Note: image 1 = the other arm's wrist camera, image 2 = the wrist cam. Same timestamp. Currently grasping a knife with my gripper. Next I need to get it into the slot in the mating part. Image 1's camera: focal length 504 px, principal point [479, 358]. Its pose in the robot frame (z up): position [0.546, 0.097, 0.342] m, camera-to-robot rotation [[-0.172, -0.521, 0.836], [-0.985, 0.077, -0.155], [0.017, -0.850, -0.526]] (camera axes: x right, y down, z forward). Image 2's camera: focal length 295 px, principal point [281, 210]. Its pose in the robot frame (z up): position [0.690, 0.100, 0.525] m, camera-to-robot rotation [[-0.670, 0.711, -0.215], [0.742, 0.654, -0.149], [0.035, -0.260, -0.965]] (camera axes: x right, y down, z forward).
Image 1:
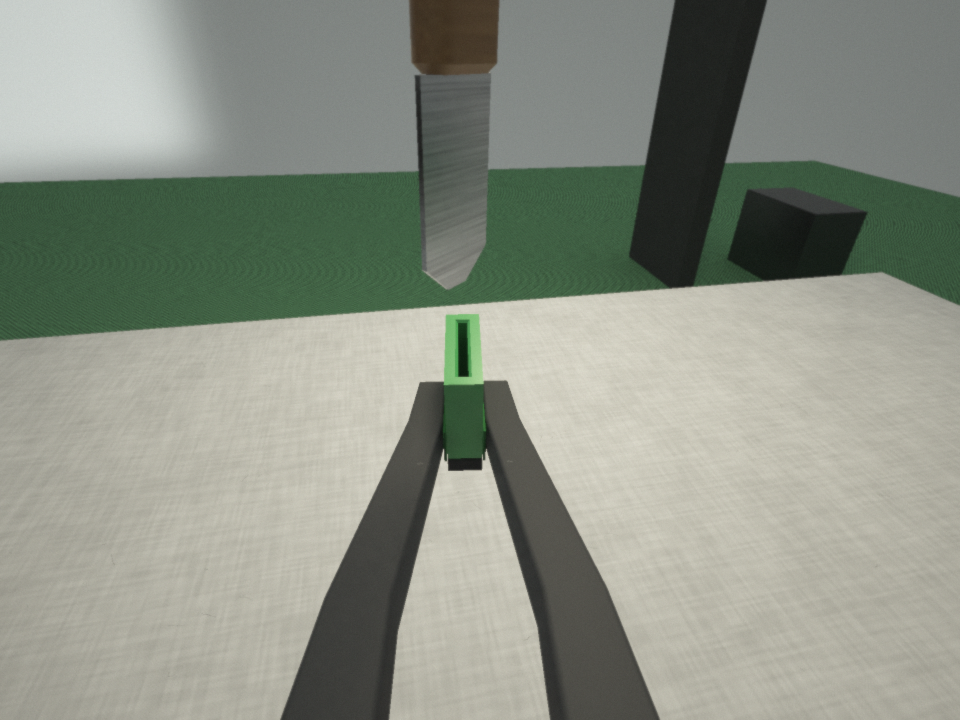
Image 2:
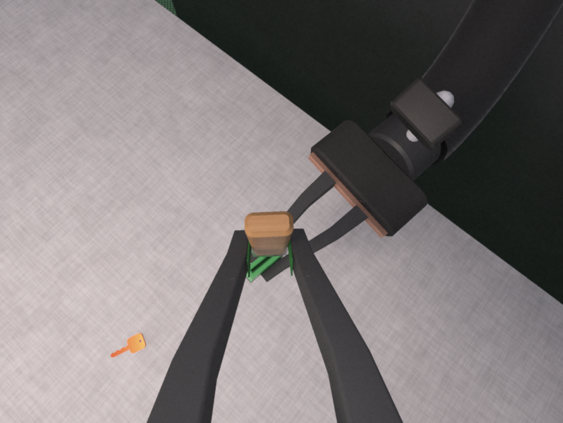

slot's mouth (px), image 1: [463, 346]
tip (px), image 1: [456, 284]
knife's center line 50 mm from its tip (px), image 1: [455, 71]
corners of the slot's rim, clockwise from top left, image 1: [457, 321], [467, 320], [468, 375], [458, 375]
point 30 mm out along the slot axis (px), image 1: [461, 255]
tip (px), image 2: [269, 256]
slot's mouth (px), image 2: [264, 261]
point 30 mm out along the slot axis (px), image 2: [267, 254]
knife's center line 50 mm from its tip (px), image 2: [269, 246]
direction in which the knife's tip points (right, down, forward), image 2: [-0.03, 0.27, 0.96]
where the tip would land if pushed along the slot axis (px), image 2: [267, 260]
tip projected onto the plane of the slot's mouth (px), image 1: [457, 351]

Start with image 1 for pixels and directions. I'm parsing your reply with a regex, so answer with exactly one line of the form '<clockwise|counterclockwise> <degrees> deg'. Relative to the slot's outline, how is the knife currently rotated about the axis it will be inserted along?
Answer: clockwise 37 deg

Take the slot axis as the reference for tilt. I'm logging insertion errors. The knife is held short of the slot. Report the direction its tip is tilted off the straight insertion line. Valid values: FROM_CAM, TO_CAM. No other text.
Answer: TO_CAM

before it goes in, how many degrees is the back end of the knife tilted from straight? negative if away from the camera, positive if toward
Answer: -7°

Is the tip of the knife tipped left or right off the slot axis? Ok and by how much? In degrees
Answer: left, 1°

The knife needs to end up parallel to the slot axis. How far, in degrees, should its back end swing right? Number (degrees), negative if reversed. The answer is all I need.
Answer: -1

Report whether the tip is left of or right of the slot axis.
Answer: left

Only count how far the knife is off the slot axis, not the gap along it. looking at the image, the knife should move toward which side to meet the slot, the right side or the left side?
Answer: the right side

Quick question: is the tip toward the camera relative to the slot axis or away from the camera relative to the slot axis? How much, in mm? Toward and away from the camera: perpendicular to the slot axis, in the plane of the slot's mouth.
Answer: toward, 2 mm

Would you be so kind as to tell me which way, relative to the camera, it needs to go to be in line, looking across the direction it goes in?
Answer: Away from the camera

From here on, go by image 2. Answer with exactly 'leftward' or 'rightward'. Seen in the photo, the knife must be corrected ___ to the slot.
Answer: leftward

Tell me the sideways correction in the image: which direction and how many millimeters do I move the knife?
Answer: Left, 3 mm
